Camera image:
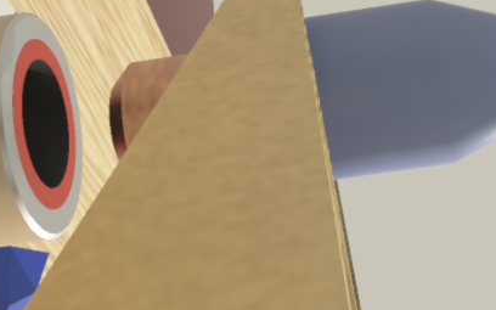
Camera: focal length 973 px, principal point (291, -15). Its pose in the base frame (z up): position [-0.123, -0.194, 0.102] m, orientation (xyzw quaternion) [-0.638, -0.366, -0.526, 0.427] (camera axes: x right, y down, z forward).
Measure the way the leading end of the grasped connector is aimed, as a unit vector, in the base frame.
[0.00, 0.02, -1.00]

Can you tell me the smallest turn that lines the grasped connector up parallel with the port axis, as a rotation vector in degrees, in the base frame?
[-1, 0, 0]

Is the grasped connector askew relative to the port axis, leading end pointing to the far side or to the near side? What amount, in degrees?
Far side, 1°

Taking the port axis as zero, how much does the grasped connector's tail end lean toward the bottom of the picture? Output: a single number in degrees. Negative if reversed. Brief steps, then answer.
Leading end at (122, 125)
30 mm back along its center line: (428, 82)
If it were straight, that would be at (427, 79)
The difference has a component of 2.9 px toward the bottom of the picture
At about 10.57 px/mm, that's 2.9 / 10.57 = 0.3 mm
Its tail end leans asin(0.3 / 30) = 1° that way, so its leading end points toward the top of the picture
So: 1

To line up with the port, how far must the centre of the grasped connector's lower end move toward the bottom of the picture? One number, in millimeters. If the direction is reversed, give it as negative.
-1.4

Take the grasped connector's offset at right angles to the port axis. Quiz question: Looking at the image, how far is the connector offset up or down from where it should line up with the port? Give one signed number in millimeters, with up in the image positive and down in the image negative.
-1.4 mm

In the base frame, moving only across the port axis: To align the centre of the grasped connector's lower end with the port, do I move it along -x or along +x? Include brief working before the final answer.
Move toward the bottom of the picture ≈ -1.4 mm, along [0.89, -0.46, 0.00]
Move to the far side ≈ -0.8 mm, along [0.46, 0.89, 0.00]
x: -1.4 × 0.89 + -0.8 × 0.46 = -1.6 mm
So: -x

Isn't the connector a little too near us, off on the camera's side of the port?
No

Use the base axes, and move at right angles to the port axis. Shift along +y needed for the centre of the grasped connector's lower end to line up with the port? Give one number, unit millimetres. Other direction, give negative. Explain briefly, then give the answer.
Move toward the bottom of the picture ≈ -1.4 mm, along [0.89, -0.46, 0.00]
Move to the far side ≈ -0.8 mm, along [0.46, 0.89, 0.00]
y: -1.4 × -0.46 + -0.8 × 0.89 = -0.1 mm
So: -0.1

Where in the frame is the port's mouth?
(46, 123)

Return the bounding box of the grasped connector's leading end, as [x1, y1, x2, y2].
[108, 83, 135, 169]

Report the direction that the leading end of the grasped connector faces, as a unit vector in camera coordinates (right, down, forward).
[-0.98, 0.15, 0.09]

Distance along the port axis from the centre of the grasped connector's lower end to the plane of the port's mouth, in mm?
7.3 mm

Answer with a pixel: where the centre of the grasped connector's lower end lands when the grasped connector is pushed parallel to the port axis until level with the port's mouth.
(51, 136)

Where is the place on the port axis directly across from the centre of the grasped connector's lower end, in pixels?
(118, 112)
